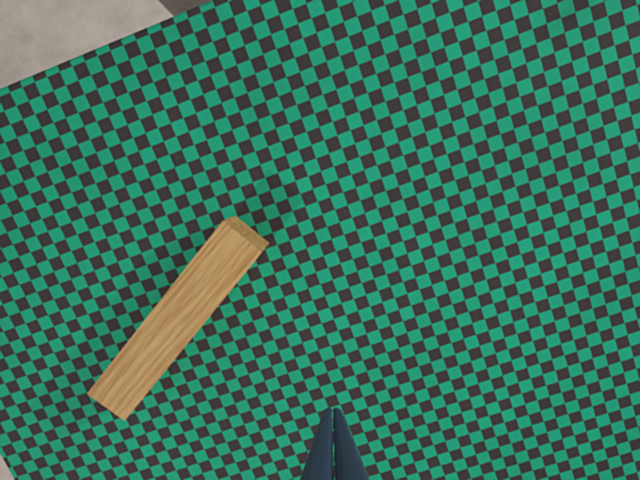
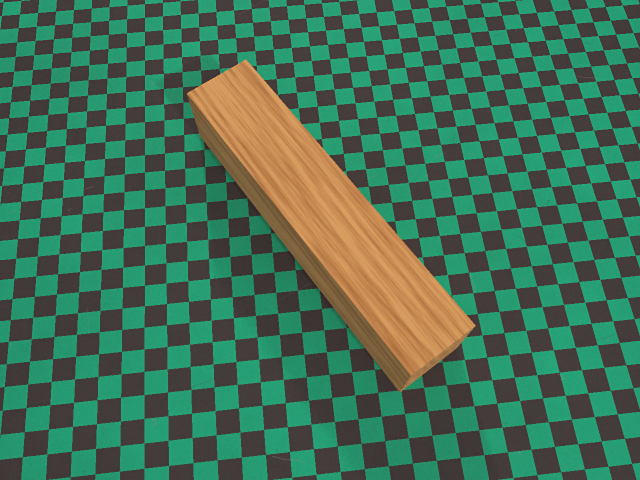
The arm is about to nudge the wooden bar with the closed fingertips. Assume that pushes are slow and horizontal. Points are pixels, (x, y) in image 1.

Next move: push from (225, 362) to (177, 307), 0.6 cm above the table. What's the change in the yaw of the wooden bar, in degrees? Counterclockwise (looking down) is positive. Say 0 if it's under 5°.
-17
